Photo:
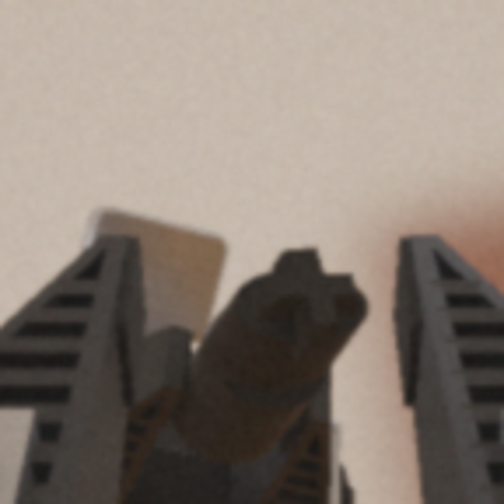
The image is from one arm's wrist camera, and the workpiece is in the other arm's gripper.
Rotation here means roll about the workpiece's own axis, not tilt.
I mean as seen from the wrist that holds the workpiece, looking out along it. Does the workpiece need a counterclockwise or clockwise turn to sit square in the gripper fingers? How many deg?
Counterclockwise, 17°

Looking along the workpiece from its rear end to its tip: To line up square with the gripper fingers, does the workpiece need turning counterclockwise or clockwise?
Counterclockwise

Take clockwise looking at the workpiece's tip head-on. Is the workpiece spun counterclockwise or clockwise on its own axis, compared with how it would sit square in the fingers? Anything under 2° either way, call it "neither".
Counterclockwise

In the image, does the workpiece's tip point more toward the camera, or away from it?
Toward

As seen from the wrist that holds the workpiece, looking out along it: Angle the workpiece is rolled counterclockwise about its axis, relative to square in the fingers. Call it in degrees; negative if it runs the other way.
-17
